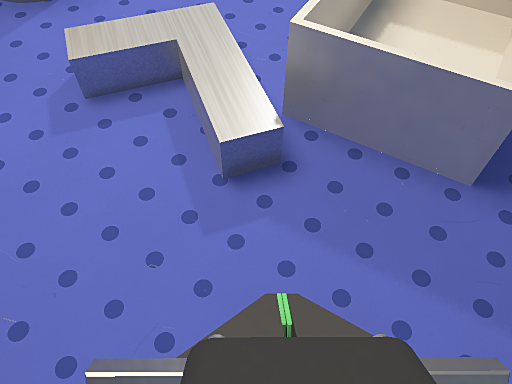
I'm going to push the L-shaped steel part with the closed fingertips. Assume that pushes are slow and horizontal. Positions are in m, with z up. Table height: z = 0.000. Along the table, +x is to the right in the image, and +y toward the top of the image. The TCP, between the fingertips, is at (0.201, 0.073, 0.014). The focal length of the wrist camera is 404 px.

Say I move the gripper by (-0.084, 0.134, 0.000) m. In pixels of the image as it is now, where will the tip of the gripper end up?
(111, 54)

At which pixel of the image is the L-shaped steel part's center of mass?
(185, 71)

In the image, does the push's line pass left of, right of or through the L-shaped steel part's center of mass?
Left of it

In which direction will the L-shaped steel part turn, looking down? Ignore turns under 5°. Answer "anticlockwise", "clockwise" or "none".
clockwise

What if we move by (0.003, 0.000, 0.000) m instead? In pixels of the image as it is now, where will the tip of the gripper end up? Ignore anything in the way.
(290, 301)

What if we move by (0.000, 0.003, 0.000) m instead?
(280, 293)
